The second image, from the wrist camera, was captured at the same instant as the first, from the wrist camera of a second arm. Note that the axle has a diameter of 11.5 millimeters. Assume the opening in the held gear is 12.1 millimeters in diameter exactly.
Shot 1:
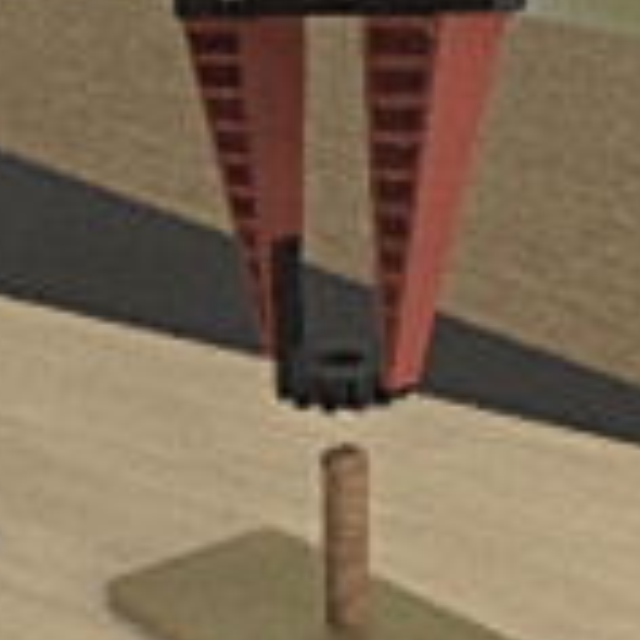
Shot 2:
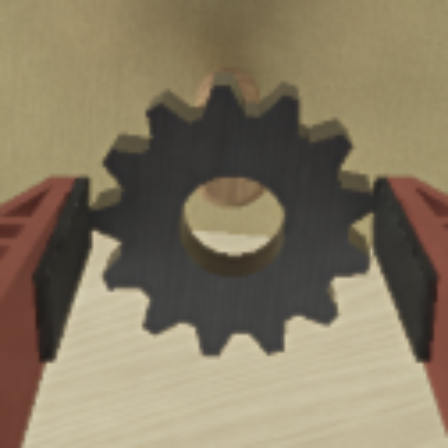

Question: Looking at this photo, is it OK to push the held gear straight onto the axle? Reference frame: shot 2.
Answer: No. Swing the held gear's back end 2 deg to the right, pivoting on its leading end. Then push it straight on.
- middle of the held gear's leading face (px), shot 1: [342, 390]
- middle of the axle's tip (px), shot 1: [344, 450]
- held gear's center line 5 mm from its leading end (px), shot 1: [341, 370]
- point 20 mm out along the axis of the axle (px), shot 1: [342, 371]
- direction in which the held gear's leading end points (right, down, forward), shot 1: [0.03, 0.90, 0.44]
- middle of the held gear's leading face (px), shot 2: [234, 207]
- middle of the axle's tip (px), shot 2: [231, 171]
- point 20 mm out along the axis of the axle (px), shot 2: [232, 219]
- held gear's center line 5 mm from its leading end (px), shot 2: [233, 220]
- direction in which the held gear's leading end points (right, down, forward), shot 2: [0.04, -0.27, 0.96]
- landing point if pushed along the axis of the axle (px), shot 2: [232, 171]
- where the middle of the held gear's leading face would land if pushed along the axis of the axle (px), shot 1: [343, 450]
